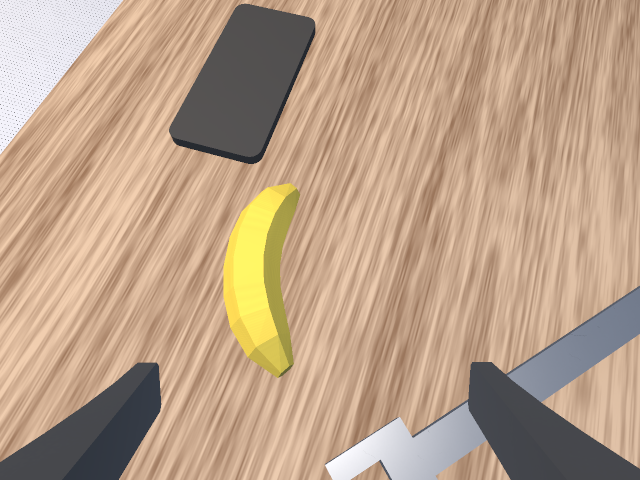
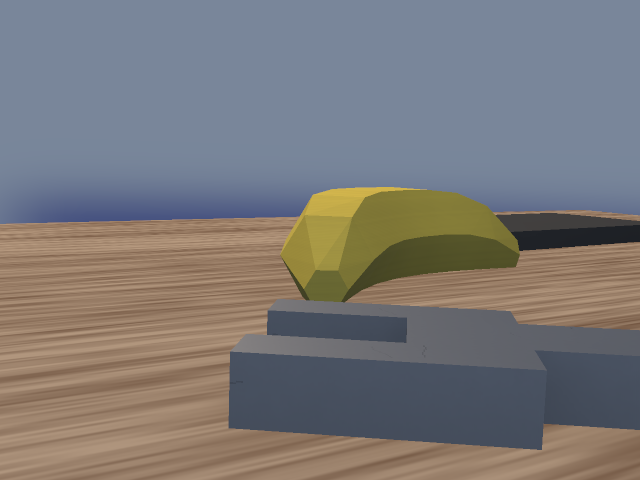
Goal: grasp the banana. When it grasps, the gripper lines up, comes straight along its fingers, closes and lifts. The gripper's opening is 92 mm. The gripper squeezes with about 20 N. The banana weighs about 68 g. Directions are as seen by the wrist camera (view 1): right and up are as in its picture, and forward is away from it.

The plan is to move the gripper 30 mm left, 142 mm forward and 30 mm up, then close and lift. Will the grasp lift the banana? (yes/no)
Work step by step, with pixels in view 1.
Open fingertips: (194, 260) and (343, 260)
Their height above the table: 11 mm
Way in: clear.
The fingers overlap it by 27 mm from their tips.
Width at the pads: 34 mm
Once gripped, the pads press on it about 5° from head-on.
Weight: about 68 g
Center of mass: (260, 266)
The pads can hold that.
Answer: yes

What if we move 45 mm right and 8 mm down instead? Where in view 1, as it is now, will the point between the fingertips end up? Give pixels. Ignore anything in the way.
(466, 410)

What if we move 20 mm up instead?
(315, 318)
